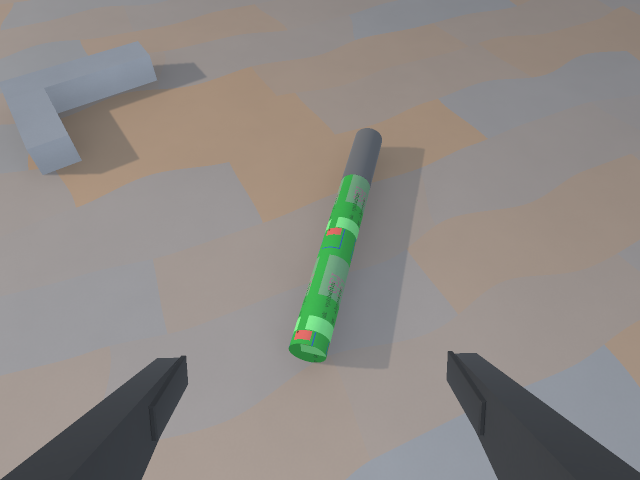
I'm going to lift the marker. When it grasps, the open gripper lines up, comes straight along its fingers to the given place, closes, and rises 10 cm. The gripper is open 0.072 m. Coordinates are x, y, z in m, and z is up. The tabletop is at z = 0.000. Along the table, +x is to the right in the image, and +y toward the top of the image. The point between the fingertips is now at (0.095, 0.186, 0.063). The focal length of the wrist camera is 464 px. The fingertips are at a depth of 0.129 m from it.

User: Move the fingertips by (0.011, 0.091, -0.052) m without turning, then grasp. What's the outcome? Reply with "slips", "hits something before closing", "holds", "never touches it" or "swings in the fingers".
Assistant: holds

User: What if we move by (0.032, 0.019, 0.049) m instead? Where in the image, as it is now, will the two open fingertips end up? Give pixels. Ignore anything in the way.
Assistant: (298, 196) and (622, 192)

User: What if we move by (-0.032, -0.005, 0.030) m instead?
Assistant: (5, 333) and (333, 328)

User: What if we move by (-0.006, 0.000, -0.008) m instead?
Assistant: (172, 381) and (419, 377)

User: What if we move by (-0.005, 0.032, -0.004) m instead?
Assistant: (191, 280) and (411, 277)

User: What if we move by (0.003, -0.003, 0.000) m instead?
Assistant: (197, 379) and (460, 374)

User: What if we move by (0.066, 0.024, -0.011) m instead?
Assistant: (409, 313) and (627, 310)
